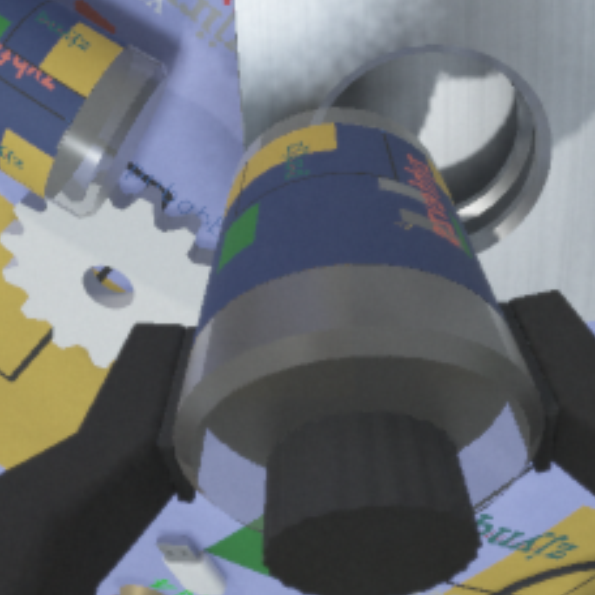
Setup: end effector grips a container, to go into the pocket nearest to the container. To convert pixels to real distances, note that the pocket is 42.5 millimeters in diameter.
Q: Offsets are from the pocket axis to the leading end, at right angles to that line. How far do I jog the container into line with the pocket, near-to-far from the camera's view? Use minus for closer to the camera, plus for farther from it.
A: -4 mm

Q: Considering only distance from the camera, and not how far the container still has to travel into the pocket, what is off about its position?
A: It is too far from the camera

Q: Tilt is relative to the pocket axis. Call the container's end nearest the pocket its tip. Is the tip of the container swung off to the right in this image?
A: No.

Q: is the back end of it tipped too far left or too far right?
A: right

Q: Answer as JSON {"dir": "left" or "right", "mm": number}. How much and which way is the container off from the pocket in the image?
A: {"dir": "left", "mm": 17}
